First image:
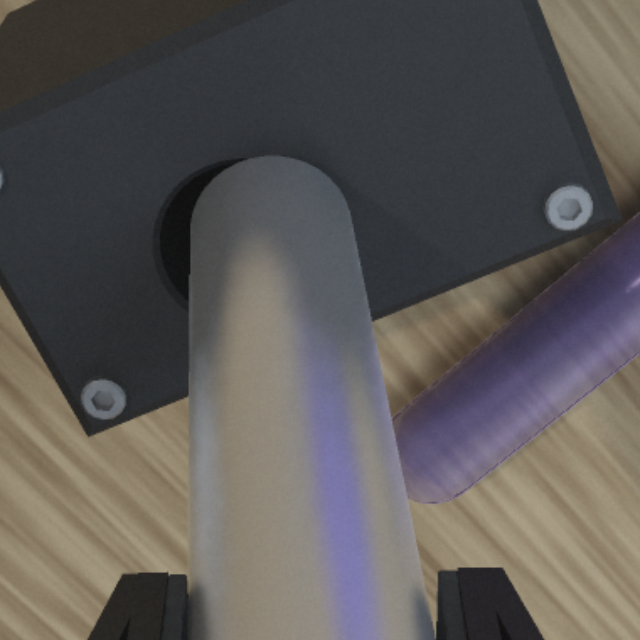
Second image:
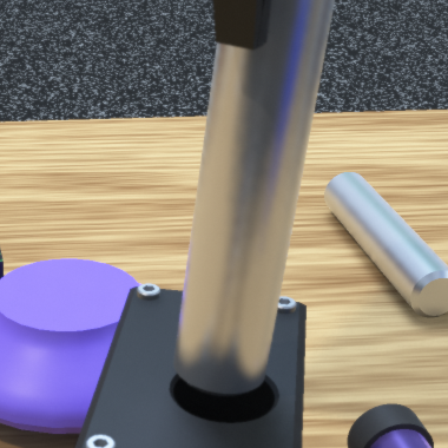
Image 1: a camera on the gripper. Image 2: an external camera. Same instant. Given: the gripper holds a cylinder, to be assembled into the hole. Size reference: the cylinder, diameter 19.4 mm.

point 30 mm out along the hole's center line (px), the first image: (237, 354)
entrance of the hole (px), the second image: (223, 390)
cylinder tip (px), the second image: (217, 375)
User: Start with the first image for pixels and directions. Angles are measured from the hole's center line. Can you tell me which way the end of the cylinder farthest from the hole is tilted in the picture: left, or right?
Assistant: Right
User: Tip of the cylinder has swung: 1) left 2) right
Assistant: 1
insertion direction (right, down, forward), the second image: [0.01, 0.88, 0.47]
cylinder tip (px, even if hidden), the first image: (270, 224)
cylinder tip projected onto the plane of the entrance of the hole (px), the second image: (217, 378)
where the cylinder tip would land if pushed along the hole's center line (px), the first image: (270, 222)
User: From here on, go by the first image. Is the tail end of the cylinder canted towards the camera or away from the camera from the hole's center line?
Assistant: away
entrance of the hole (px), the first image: (245, 247)
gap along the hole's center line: 0.0008 m
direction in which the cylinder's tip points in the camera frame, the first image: [-0.05, -0.50, 0.87]
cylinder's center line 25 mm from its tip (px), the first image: (279, 321)
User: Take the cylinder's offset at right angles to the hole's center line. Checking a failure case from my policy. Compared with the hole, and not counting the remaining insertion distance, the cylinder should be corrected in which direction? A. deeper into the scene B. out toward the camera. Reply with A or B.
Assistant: A
